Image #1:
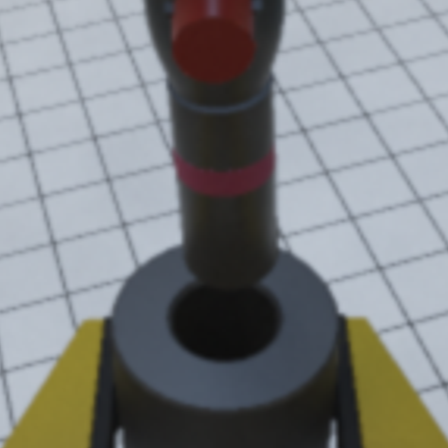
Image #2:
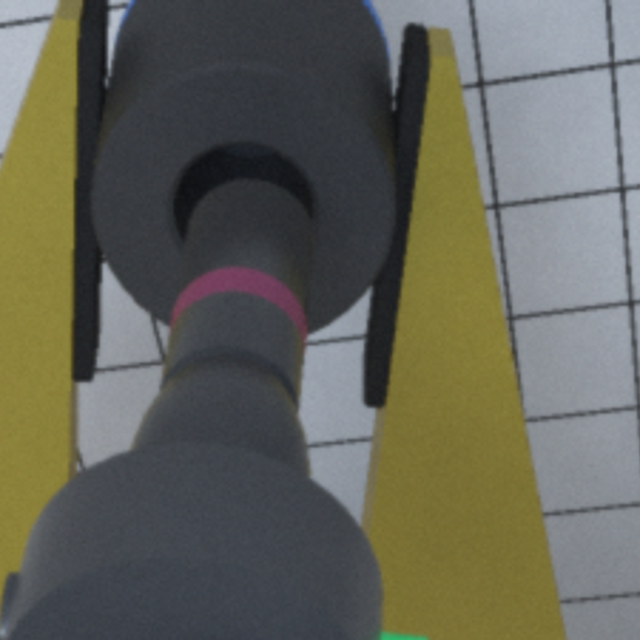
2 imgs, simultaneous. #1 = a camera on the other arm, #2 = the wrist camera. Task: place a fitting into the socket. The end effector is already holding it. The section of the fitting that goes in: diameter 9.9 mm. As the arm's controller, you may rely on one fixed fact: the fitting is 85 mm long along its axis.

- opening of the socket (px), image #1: [224, 316]
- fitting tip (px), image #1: [231, 255]
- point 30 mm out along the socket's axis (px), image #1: [222, 96]
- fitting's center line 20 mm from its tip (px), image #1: [221, 106]
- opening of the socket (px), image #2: [243, 215]
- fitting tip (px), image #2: [251, 236]
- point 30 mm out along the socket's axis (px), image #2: [229, 432]
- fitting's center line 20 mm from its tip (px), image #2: [231, 381]
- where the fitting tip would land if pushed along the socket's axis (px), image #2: [254, 190]
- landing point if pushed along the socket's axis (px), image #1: [231, 301]
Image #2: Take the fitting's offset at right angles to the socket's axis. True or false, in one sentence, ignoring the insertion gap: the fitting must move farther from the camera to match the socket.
True, it must move farther from the camera.
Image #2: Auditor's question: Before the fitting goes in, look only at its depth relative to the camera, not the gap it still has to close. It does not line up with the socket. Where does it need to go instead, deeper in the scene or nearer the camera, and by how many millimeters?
Deeper in the scene, 2 mm
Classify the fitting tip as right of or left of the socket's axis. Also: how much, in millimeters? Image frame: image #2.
1 mm right
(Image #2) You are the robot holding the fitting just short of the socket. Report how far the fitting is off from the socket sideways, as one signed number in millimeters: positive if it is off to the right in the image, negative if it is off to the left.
+1 mm
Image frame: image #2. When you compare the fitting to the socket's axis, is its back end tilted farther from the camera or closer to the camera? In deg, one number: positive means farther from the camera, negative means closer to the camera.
0
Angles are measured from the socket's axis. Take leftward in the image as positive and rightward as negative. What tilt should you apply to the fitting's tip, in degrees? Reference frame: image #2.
2°
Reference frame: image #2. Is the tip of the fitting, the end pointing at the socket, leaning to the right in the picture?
Yes
